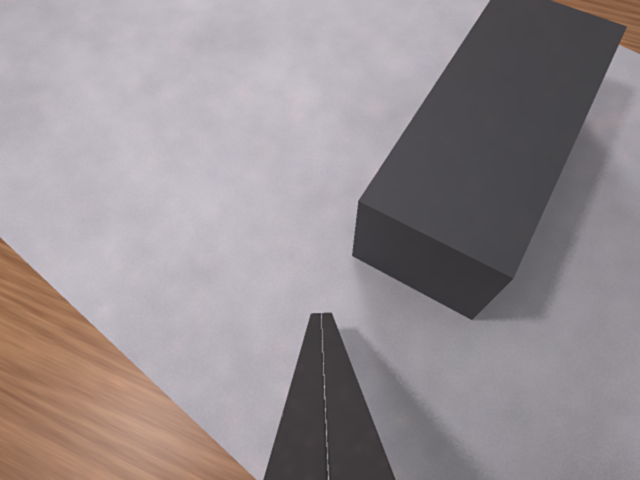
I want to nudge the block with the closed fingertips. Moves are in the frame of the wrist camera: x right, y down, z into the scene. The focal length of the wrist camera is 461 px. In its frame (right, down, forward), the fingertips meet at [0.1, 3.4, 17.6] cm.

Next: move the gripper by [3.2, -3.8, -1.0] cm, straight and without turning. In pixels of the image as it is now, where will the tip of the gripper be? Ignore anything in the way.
[412, 229]

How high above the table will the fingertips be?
4.1 cm

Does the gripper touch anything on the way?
Yes.

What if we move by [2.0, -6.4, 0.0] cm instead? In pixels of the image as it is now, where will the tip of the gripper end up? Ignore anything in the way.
[375, 161]

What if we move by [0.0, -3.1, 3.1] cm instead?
[321, 246]

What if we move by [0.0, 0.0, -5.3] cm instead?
[322, 367]
